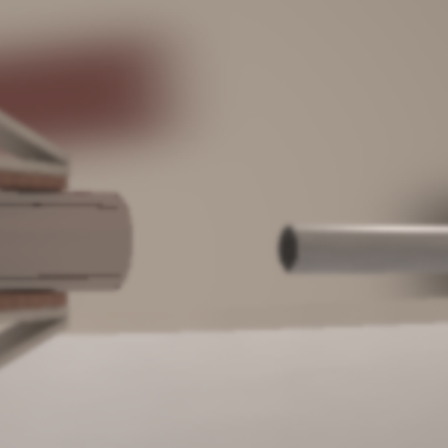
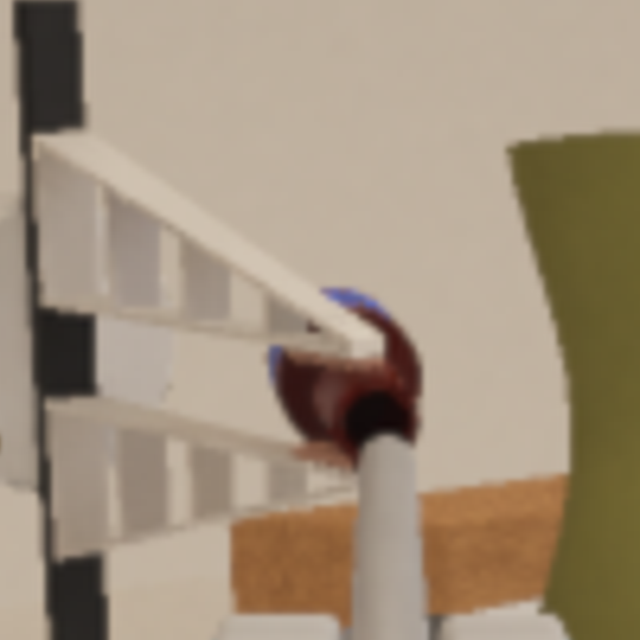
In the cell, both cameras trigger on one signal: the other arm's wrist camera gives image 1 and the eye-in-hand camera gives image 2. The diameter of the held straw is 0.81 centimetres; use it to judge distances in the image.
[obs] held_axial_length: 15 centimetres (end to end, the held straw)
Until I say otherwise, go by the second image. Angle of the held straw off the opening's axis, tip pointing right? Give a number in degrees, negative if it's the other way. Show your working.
Tip at (387, 463)
50 mm back along its center line: (388, 539)
If it were straight, that would be at (431, 539)
The difference has a component of 43.3 px left
At about 8.02 px/mm, that's 43.3 / 8.02 = 5.4 mm
Its rear end leans asin(5.4 / 50) = 6° that way, so its tip points right
Answer: +6
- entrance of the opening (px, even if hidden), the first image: (115, 241)
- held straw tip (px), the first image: (288, 248)
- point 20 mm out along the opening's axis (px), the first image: (234, 243)
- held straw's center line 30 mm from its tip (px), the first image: (437, 250)
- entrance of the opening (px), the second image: (376, 424)
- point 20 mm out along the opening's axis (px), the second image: (390, 446)
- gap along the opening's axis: 29.3 mm
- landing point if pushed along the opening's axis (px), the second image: (367, 429)
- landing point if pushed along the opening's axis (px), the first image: (119, 247)
